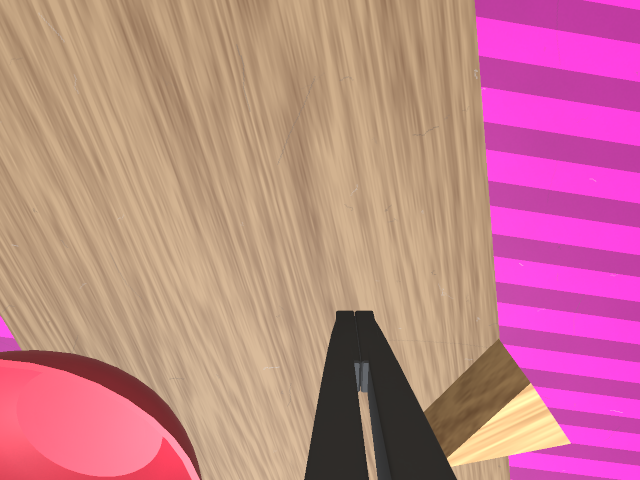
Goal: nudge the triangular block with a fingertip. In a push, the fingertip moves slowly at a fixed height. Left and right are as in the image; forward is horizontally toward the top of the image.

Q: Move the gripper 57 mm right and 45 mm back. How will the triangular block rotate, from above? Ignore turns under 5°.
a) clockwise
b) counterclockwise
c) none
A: b

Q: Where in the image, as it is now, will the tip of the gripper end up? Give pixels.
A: [487, 416]

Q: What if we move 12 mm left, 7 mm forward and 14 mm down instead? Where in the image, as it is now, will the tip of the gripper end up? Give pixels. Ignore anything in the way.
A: [322, 290]
